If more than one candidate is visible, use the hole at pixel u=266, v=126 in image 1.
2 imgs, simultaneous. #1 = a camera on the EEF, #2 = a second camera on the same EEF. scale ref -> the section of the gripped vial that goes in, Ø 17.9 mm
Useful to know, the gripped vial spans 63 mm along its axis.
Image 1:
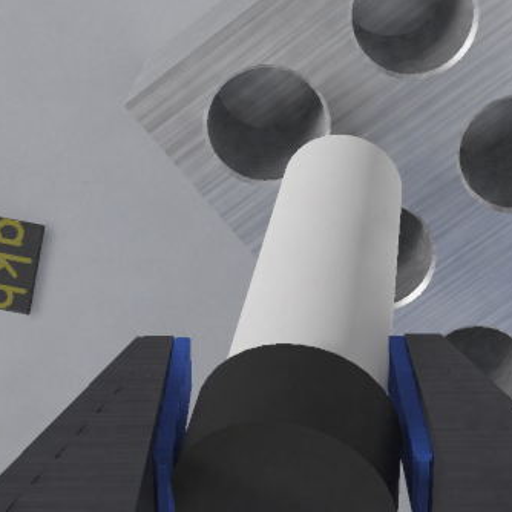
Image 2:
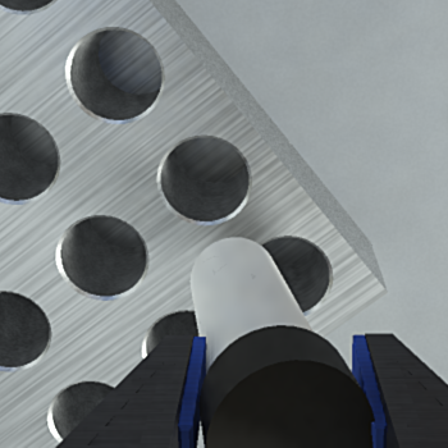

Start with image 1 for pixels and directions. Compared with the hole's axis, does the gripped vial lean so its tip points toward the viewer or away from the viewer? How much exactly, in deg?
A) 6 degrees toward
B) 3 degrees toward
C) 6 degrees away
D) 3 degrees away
A

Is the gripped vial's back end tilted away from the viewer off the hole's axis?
yes

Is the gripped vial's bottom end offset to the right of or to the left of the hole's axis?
right

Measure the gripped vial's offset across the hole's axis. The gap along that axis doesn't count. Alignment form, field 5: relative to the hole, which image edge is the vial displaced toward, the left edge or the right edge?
Right edge

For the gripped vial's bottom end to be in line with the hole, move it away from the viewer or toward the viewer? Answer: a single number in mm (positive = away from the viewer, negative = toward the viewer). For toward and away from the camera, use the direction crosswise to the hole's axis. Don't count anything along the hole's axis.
-6.8

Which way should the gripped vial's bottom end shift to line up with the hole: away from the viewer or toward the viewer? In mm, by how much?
toward, 6.8 mm

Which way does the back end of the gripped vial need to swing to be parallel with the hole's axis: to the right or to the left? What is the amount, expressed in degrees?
right, 10 degrees
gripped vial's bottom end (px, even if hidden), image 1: (342, 184)
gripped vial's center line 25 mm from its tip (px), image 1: (324, 279)
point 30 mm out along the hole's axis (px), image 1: (265, 198)
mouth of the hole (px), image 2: (287, 278)
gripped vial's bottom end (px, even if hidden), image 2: (233, 277)
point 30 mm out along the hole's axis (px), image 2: (292, 351)
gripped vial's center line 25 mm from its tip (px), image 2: (250, 324)
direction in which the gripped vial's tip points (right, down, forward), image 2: [-0.17, -0.12, 0.98]
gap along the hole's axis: 11.2 mm
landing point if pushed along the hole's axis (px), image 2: (235, 255)
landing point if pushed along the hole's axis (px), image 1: (337, 159)

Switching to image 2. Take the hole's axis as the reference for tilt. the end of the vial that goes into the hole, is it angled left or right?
left

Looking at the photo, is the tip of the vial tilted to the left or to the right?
To the left.
